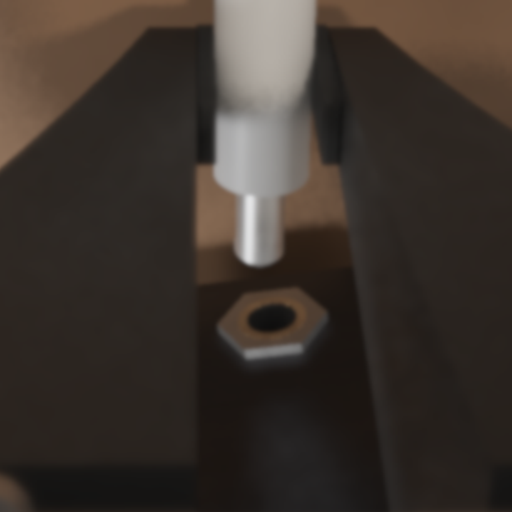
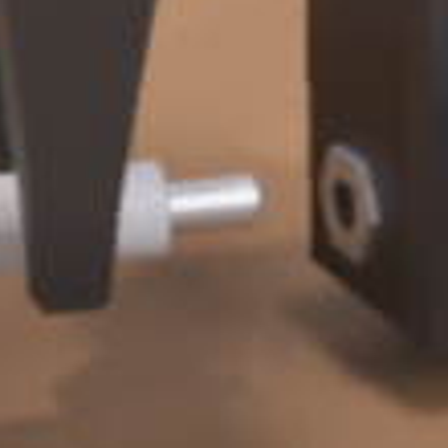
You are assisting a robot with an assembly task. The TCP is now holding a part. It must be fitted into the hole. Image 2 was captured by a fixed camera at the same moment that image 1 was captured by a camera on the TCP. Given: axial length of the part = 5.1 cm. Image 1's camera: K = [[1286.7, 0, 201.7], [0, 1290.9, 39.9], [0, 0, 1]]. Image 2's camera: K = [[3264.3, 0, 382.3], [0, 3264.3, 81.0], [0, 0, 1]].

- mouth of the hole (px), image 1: (271, 317)
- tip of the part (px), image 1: (259, 256)
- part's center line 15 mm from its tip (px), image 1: (261, 140)
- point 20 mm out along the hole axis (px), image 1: (247, 171)
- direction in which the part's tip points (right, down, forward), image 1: [0.00, 0.91, 0.41]
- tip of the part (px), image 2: (258, 200)
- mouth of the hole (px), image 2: (344, 205)
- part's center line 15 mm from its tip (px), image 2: (121, 213)
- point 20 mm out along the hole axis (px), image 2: (174, 236)
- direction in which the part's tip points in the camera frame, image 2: [0.96, -0.08, 0.27]
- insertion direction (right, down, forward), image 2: [0.90, -0.15, 0.41]
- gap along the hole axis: 10 mm
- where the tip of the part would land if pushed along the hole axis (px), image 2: (344, 184)
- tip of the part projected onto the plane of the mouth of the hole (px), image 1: (271, 330)
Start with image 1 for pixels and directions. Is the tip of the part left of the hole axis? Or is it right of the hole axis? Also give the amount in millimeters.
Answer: 0 mm
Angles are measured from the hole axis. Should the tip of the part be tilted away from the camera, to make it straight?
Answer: No
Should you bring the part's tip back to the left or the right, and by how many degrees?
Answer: The right, 9°
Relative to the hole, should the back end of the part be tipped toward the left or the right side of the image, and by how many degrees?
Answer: Toward the left side, 9 degrees
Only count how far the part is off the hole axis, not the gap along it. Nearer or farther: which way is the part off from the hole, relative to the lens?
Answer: Nearer
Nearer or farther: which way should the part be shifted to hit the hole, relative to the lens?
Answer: Farther
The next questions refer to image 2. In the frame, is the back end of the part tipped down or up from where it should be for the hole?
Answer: up
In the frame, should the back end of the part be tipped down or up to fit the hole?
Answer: down
